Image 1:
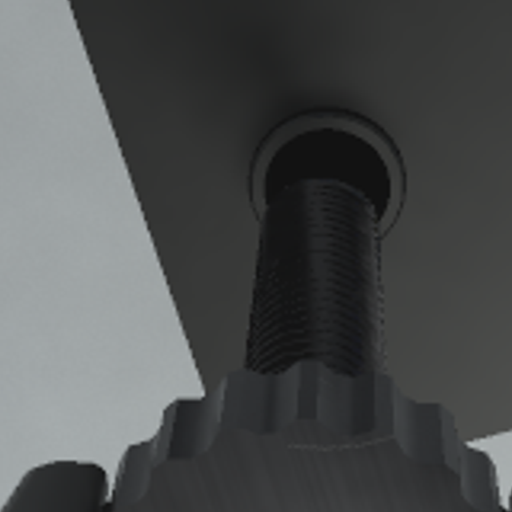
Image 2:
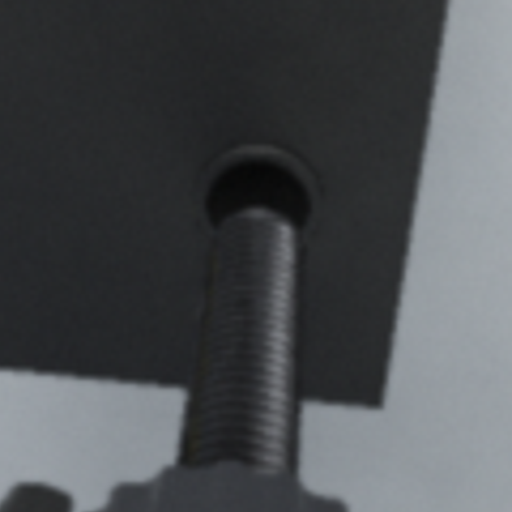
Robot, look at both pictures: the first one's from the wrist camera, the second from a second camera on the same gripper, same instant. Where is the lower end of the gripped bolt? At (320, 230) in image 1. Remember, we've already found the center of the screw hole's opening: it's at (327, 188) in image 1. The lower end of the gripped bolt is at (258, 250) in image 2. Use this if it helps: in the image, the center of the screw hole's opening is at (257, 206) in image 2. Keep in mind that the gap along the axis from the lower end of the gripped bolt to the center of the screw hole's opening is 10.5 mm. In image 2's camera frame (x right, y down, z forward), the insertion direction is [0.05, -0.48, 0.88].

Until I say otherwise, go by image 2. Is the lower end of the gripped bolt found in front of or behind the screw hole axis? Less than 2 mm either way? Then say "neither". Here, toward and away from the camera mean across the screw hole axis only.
neither
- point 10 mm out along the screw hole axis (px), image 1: (325, 226)
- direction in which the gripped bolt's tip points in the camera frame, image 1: [0.00, -0.27, 0.96]
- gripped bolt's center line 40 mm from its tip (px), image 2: (236, 473)
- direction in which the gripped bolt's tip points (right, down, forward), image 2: [0.05, -0.48, 0.88]
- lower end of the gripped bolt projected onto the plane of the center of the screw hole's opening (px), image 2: (262, 206)
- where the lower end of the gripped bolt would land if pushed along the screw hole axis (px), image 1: (322, 190)
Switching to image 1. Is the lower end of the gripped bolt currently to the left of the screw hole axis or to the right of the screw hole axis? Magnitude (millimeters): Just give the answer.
left, 0.5 mm
